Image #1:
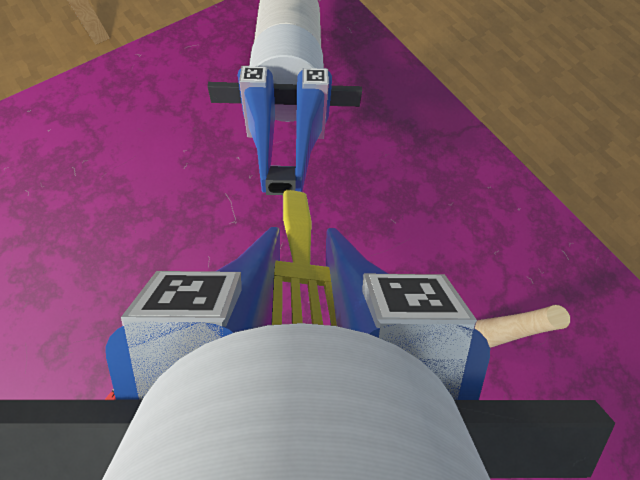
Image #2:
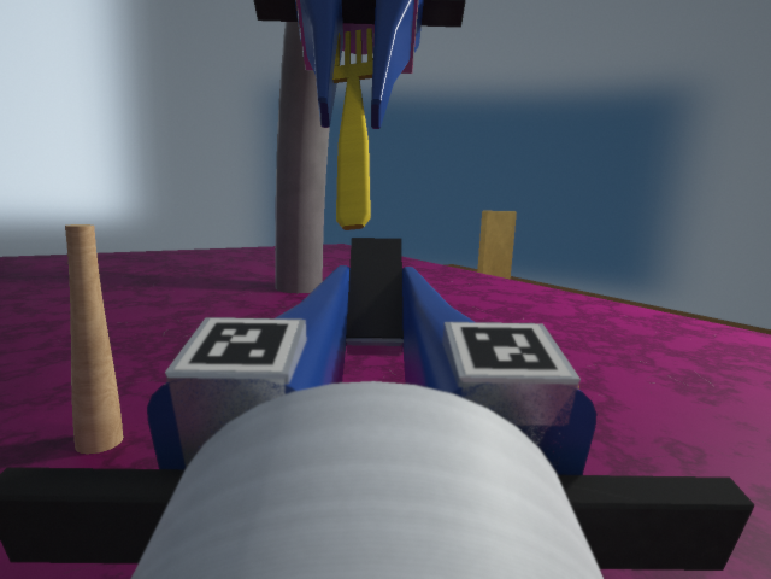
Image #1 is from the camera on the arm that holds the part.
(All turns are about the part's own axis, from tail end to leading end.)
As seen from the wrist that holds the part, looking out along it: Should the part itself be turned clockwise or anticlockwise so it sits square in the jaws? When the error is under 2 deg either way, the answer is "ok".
anticlockwise
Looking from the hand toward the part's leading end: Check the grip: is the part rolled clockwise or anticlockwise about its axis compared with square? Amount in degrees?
clockwise, 8 deg
